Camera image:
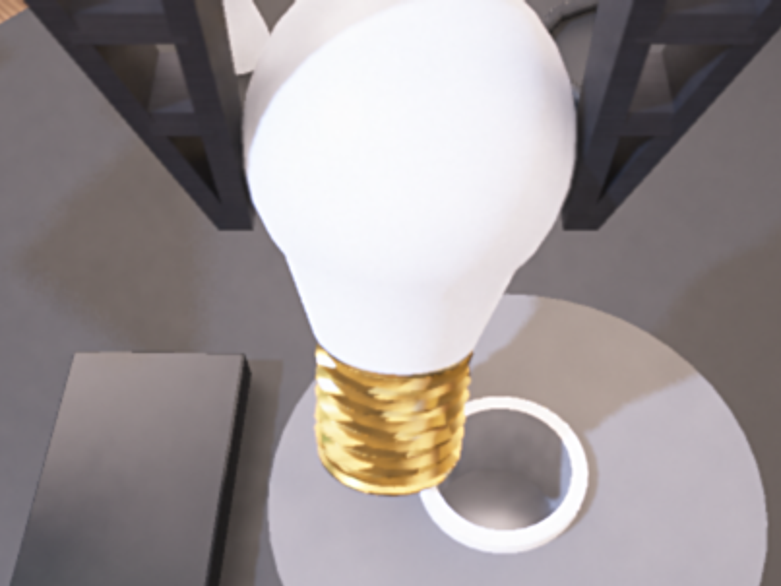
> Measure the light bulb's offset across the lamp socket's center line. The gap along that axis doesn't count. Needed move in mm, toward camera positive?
-2.4 mm
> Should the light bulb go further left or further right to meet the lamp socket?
right
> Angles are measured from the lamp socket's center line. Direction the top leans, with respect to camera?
Away from the camera.
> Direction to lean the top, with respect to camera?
Toward the camera.
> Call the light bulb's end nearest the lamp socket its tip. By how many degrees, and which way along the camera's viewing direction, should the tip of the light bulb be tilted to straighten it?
21° away from the camera
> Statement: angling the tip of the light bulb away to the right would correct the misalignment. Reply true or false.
true
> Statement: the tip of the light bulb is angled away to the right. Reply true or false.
false
